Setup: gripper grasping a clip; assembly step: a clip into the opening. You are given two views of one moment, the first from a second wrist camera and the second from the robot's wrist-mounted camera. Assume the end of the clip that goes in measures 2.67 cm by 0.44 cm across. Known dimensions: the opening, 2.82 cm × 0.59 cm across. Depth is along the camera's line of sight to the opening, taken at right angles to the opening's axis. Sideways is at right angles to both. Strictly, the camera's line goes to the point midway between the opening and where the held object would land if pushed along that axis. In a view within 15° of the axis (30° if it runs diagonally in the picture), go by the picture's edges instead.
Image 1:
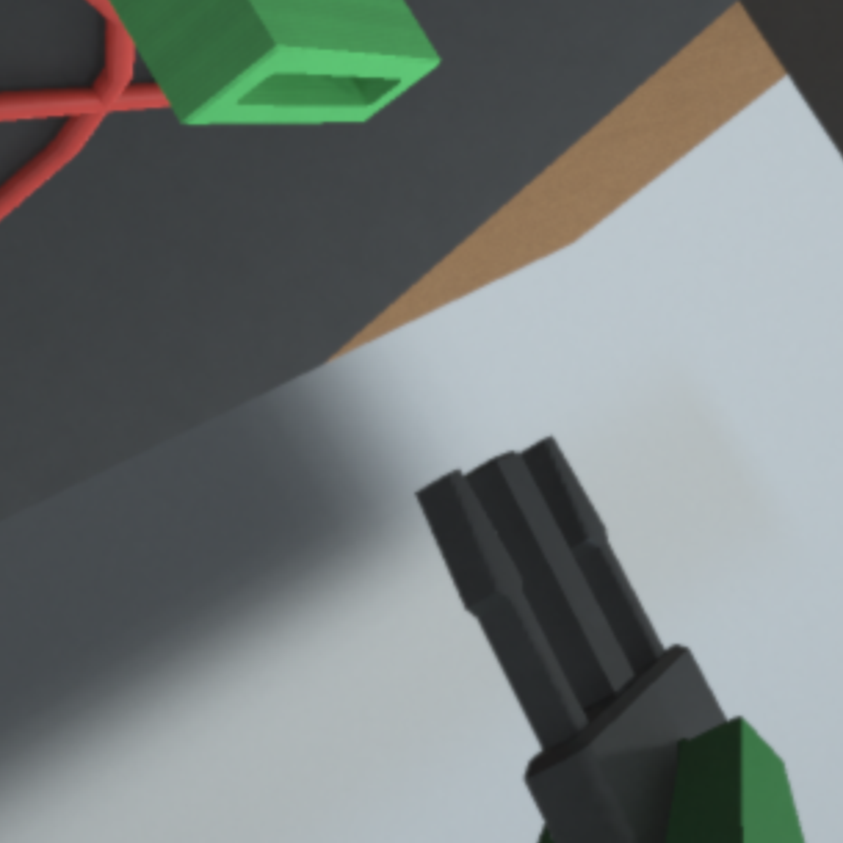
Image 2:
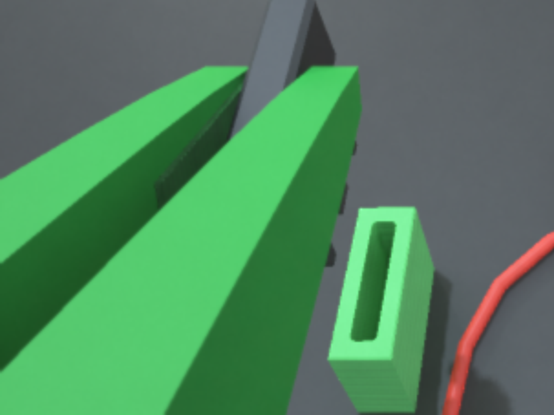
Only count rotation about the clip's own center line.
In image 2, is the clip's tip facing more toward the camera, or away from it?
away
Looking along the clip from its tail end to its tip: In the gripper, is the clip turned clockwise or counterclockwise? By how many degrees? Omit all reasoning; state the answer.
0°
